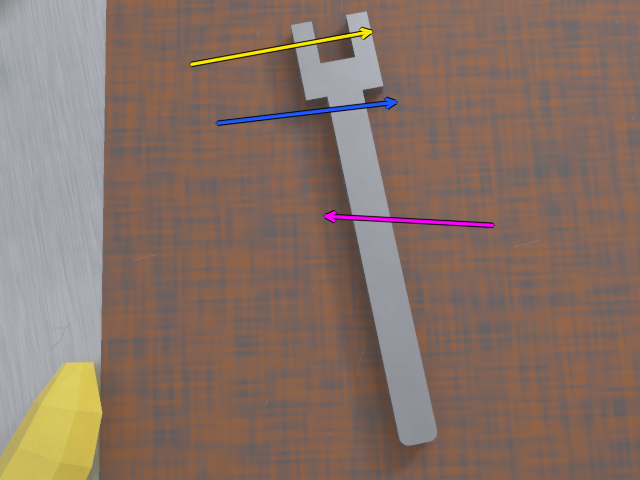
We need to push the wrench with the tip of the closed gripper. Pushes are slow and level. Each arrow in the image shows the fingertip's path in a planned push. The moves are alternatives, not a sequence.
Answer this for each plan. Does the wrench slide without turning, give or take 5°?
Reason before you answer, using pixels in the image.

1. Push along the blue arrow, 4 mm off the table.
Center of mass: [367, 202]
Path: [218, 123] to [394, 102]
Looking along the push, its line passes 41 mm left of the center of mass.
Pushing on the left turns it clockwise.
Answer: No

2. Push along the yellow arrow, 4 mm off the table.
Center of mass: [367, 202]
Path: [191, 64] to [370, 31]
Looking along the push, its line passes 73 mm left of the center of mass.
Pushing on the left turns it clockwise.
Answer: No
